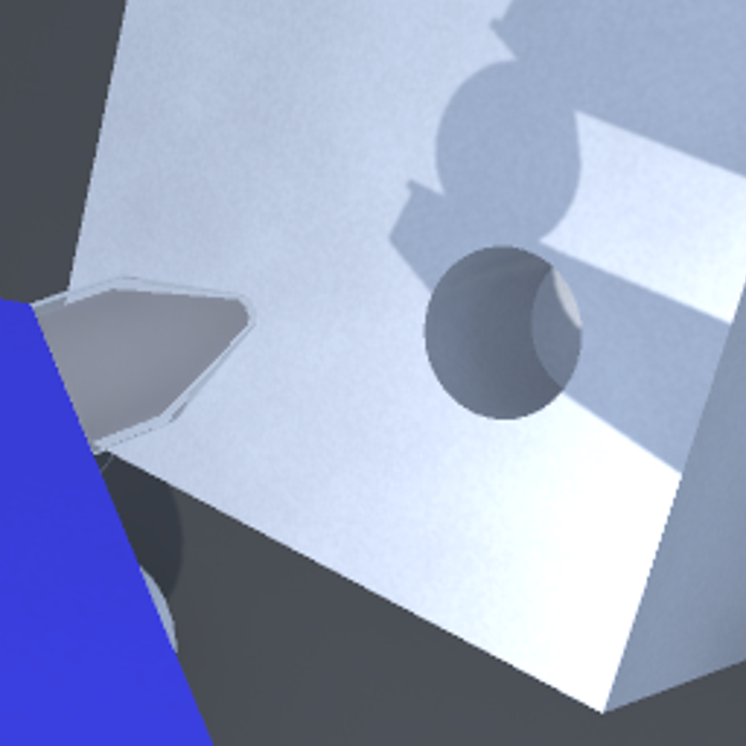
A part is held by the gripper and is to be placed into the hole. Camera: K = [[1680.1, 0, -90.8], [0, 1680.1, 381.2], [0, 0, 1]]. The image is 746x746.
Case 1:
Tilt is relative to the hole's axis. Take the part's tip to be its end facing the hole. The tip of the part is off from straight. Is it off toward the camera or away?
toward
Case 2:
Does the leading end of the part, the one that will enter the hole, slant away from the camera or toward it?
toward
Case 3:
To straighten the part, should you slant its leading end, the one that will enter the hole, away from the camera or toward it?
away
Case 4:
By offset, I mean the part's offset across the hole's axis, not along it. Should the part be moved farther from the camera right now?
No
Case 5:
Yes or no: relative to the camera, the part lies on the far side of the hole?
Yes
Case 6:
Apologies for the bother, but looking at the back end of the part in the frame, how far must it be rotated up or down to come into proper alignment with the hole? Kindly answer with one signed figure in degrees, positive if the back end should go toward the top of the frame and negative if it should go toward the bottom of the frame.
+13.0°
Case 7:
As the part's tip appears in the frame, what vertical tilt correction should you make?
Tip tilted down
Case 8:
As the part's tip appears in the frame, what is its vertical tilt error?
Tip tilted up
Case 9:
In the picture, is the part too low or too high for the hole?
It's too high in the picture.
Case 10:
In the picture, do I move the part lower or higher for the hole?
Move it lower in the picture.
